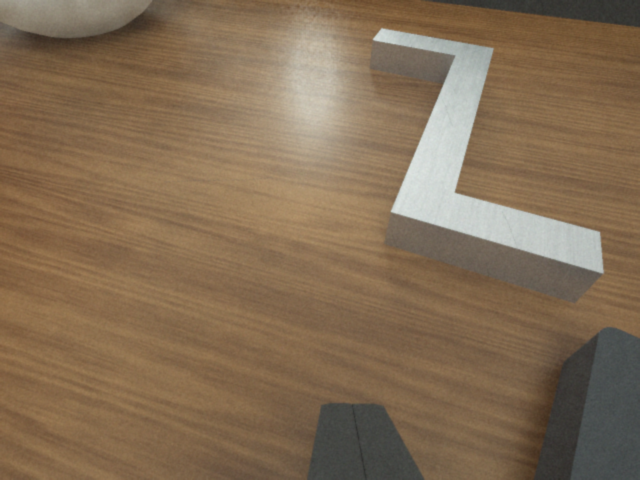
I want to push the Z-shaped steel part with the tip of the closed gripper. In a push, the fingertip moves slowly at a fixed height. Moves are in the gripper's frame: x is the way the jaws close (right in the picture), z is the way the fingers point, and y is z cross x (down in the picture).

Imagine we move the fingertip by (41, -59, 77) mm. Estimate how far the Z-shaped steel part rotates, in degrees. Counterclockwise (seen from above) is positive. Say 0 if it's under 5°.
0
